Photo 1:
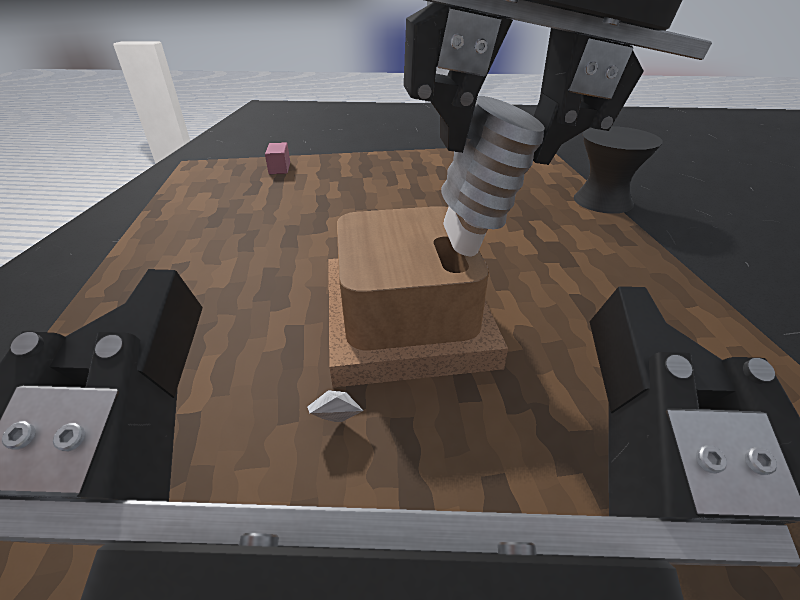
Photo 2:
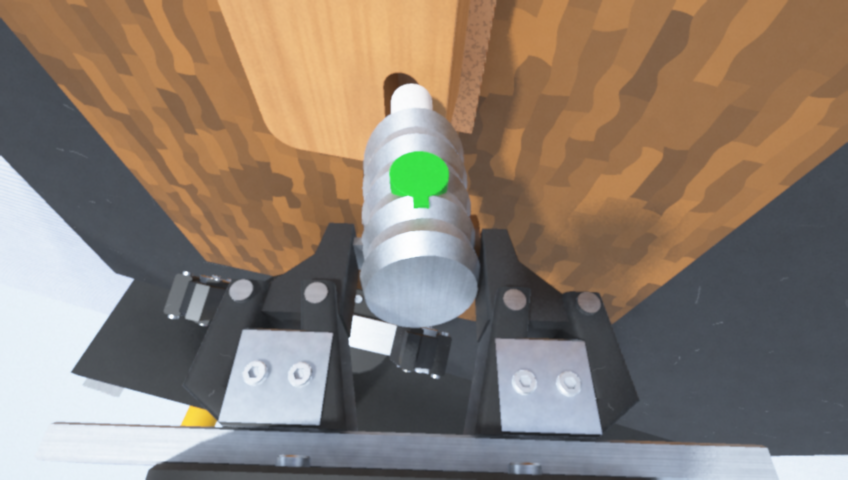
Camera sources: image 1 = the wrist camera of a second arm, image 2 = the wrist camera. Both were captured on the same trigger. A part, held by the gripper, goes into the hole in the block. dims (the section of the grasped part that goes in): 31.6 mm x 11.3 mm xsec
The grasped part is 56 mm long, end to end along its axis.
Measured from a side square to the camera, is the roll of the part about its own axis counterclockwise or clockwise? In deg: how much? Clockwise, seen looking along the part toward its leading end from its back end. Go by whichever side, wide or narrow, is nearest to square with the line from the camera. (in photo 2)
clockwise, 3 degrees
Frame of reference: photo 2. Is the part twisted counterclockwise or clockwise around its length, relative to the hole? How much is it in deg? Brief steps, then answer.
Across its leading end, its midline runs from (393, 127) to (429, 126)
Matched to the hole, that would run from (393, 127) to (429, 126)
So it's rolled about 0°
Answer: 0 degrees
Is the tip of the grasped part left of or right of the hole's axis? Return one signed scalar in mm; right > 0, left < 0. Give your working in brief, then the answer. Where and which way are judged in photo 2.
Leading end at (411, 126), hole at (402, 117)
Gap along the axis ≈ 6.3 mm
Pushed straight in, it lands at (415, 113)
Its miss has a component of 11.1 px right
Scale that way ≈ 3.21 px/mm
Offset = 11.1 / 3.21 = 3.5 mm
Answer: 3.5
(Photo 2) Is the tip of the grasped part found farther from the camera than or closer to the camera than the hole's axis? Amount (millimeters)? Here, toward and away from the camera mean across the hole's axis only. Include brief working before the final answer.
Photo 2: leading end at (411, 126), hole at (402, 117)
Photo 1: leading end at (459, 238), hole at (450, 253)
Let g be the gap along the axis, d the offset away from photo 2's camera, and s the offset to the right in photo 2
s ≈ 3.5 mm
In photo 2 it looks 1.4 mm out along the axis: 0.67 g + 0.74 d - 0.01 s = 1.4
In photo 1 it looks 7.3 mm out along the axis: 0.85 g - 0.52 d = 7.3
Solving: g = 6.3 mm, d = -3.8 mm
Answer: closer, 3.8 mm
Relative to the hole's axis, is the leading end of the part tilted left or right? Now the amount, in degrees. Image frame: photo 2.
left, 15 degrees
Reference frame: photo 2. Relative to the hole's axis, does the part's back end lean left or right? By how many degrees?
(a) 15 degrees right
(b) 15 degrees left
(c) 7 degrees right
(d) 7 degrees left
a
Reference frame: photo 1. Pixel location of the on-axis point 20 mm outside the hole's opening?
(453, 213)
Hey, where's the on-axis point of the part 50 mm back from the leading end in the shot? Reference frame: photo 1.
(502, 127)
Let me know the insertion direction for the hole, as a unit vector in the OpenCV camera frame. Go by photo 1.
[0.01, 0.79, 0.61]
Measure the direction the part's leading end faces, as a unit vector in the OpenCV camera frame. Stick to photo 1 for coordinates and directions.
[-0.26, 0.77, 0.58]
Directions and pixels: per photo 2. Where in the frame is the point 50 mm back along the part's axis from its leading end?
(419, 275)
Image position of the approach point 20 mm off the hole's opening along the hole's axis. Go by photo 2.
(386, 162)
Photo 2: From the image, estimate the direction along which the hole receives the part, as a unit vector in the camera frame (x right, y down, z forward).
[0.22, -0.83, 0.52]
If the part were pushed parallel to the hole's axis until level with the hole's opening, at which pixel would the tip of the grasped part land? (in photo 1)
(458, 250)
